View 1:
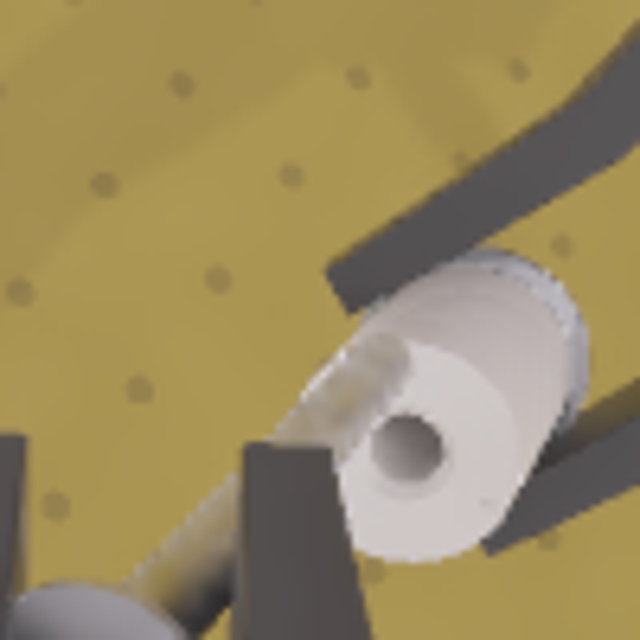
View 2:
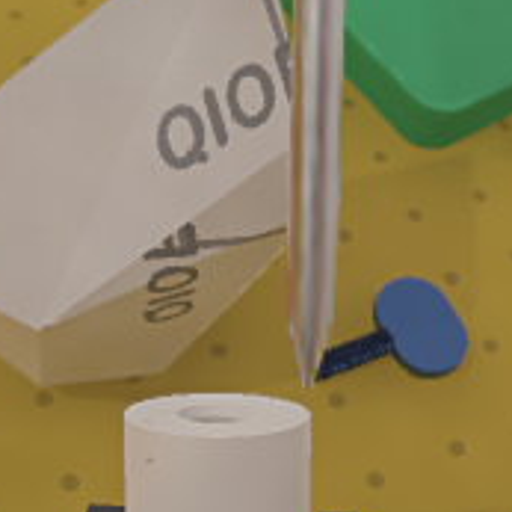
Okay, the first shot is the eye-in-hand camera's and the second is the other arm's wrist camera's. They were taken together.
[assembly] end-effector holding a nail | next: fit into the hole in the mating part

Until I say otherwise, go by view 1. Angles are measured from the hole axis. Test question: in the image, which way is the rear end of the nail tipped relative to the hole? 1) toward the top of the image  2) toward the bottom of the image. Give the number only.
1

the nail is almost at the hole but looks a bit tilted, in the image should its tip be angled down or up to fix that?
its tip should be angled up.

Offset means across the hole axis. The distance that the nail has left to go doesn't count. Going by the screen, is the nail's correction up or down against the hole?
The correction is down on the screen.

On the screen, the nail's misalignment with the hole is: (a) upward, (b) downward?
(a) upward

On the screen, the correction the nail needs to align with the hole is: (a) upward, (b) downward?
(b) downward

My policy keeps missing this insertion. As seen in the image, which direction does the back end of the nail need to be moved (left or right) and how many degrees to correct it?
Left, 2.2 degrees
